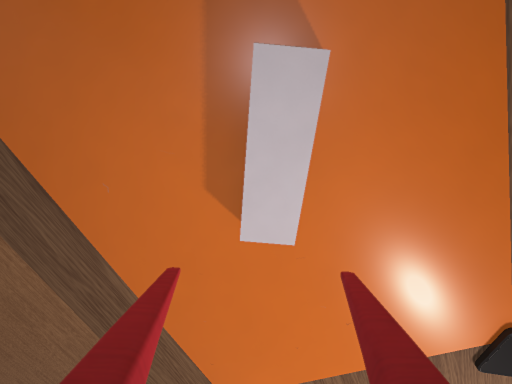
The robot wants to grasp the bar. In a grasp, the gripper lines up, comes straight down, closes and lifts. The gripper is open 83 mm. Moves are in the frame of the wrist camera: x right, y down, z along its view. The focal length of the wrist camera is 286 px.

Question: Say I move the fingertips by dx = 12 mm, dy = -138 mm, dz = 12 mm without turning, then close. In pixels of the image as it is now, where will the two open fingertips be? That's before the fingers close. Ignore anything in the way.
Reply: (207, 20) and (355, 21)

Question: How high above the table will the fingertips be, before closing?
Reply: 12 mm

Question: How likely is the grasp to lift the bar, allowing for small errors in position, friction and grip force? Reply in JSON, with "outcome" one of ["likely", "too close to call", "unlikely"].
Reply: {"outcome": "unlikely"}
